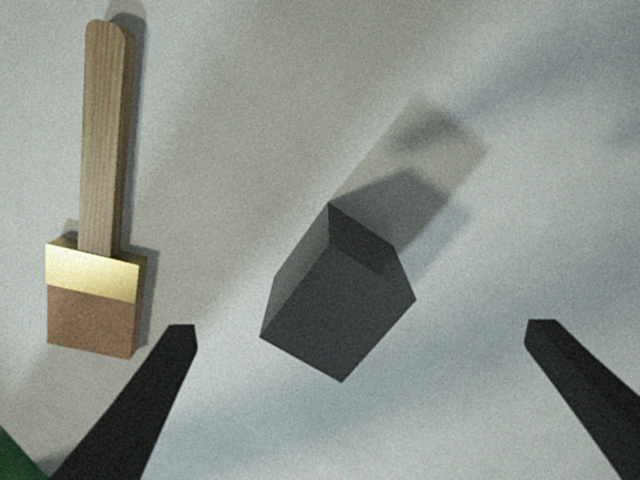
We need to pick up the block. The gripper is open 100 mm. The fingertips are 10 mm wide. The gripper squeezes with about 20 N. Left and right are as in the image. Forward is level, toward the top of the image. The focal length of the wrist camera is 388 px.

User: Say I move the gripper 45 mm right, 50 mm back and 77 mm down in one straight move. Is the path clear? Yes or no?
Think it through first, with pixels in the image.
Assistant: Path of the gripper's tip: [360, 333] to [428, 325]
Height above the table: 116 mm to 39 mm
After 71 mm, a finger hits the block at [307, 336].
Answer: No

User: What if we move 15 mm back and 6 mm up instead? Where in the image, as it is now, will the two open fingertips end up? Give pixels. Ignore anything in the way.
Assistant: [196, 388] and [524, 384]

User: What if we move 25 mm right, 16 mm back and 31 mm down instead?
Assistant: [288, 322] and [543, 319]

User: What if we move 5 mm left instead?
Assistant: [178, 335] and [507, 330]

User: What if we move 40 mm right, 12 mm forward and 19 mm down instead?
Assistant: [327, 271] and [626, 266]
